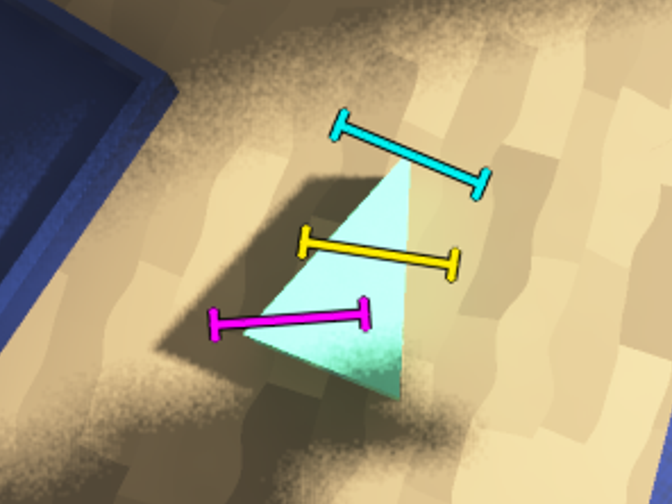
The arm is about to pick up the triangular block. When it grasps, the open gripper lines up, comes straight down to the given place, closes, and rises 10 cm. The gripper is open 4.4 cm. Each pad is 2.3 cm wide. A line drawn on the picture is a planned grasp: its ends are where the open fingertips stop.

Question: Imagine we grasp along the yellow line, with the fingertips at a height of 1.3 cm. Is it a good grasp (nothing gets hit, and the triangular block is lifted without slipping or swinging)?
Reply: Yes
